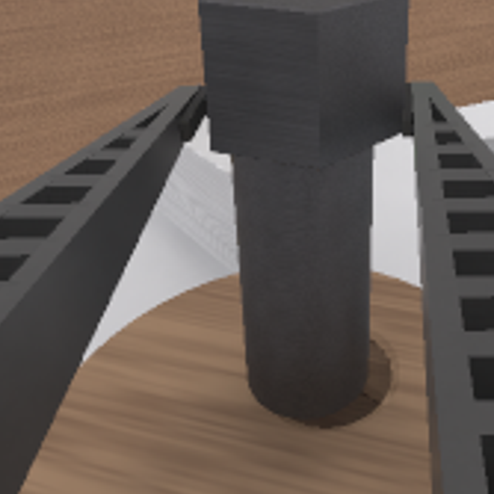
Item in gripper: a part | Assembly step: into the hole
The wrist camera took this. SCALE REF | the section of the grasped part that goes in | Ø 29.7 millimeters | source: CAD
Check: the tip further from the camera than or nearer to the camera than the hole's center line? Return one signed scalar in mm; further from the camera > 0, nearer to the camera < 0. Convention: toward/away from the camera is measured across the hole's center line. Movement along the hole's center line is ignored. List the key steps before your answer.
Tip at [308, 368], hole at [330, 371]
Gap along the axis ≈ 4.2 mm
Pushed straight in, it lands at [309, 380]
Its miss has a component of 6.1 px nearer to the camera
Scale that way ≈ 3.18 px/mm
Offset = 6.1 / 3.18 = 1.9 mm
Answer: -1.9
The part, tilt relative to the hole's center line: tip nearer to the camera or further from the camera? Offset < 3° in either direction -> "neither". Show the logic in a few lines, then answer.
If it were straight, the part would be seen about 43° from end-on
It's seen about 44° from end-on
Its back end leans 44 - 43 = 1° further from the camera, so its tip points nearer to the camera
Answer: neither
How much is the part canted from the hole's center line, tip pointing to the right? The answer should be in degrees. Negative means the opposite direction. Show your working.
Tip at [308, 368]
50 mm back along its center line: [304, 194]
If it were straight, that would be at [291, 197]
The difference has a component of 12.6 px to the right
At about 4.68 px/mm, that's 12.6 / 4.68 = 2.7 mm
Its back end leans asin(2.7 / 50) = 3° that way, so its tip points to the left
Answer: -3
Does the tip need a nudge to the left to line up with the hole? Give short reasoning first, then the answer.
Tip at [308, 368], hole at [330, 371]
Gap along the axis ≈ 4.2 mm
Pushed straight in, it lands at [309, 380]
Its miss has a component of 21.8 px to the left
Scale that way ≈ 4.03 px/mm
Offset = 21.8 / 4.03 = 5.4 mm
Answer: No
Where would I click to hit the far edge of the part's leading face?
[305, 325]
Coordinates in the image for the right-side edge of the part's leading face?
[368, 362]
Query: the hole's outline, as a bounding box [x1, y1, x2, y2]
[269, 326, 391, 424]
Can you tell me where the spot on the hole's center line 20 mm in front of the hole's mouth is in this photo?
[326, 310]
